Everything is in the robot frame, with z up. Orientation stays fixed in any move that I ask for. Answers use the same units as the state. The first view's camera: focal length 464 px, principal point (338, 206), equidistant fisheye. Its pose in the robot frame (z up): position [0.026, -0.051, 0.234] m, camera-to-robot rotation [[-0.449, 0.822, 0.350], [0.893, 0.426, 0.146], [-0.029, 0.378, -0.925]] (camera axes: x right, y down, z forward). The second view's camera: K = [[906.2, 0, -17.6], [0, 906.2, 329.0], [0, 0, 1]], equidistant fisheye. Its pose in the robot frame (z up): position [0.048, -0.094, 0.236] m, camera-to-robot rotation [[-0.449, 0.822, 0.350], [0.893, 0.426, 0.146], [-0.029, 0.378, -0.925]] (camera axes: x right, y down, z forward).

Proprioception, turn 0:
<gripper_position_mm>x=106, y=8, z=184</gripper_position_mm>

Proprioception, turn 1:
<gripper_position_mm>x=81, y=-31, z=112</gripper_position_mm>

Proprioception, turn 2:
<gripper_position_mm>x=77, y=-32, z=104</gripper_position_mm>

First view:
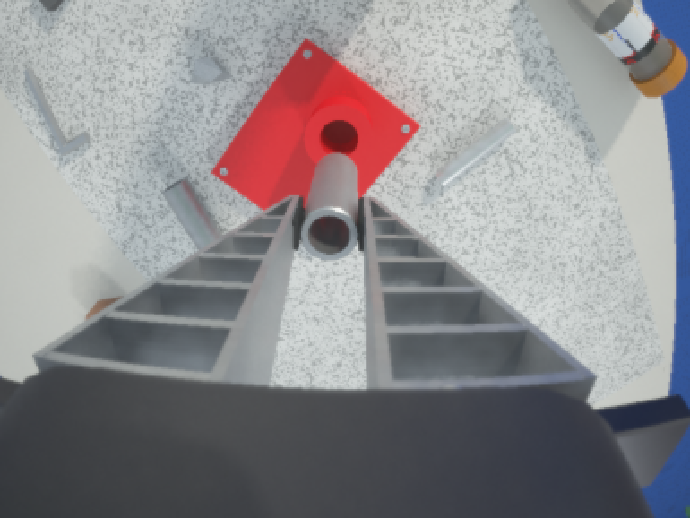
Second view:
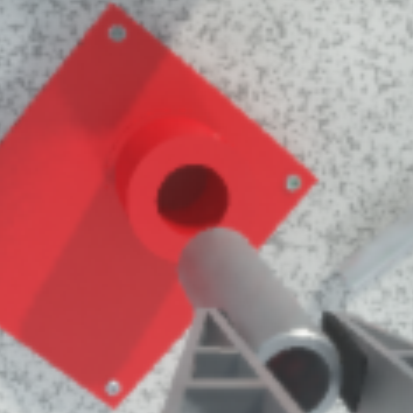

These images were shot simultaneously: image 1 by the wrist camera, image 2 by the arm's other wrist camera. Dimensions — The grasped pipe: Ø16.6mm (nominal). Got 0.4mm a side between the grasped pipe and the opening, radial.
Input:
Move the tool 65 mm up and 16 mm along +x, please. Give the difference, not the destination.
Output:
x=16, y=0, z=65
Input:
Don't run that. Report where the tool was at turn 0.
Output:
x=106, y=8, z=184
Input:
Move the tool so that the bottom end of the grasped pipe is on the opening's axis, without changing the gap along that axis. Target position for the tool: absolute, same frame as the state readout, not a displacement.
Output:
x=71, y=-35, z=104
